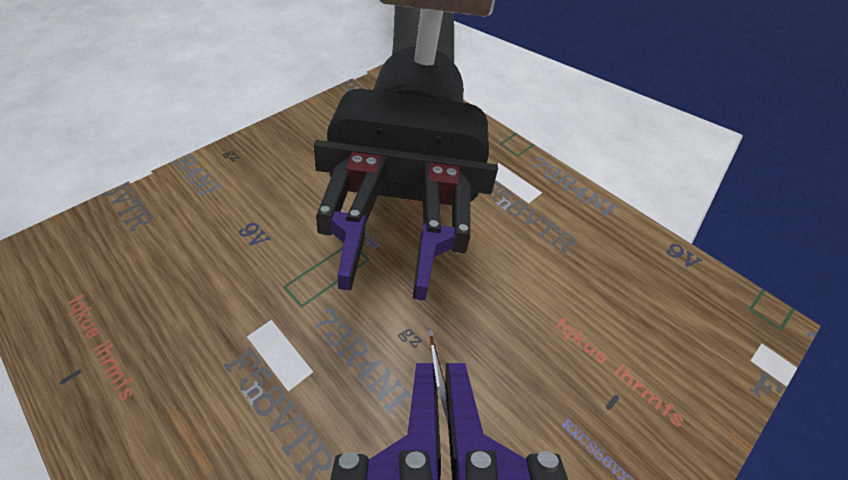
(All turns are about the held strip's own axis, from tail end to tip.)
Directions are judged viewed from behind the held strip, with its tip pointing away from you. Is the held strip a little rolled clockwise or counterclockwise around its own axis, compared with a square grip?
Counterclockwise

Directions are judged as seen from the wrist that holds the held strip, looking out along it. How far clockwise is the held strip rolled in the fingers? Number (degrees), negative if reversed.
-13

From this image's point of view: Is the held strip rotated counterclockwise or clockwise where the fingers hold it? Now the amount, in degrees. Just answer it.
Counterclockwise, 13 deg

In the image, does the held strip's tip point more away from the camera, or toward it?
Away

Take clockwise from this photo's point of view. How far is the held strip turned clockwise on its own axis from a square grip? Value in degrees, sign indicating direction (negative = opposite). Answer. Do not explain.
-13
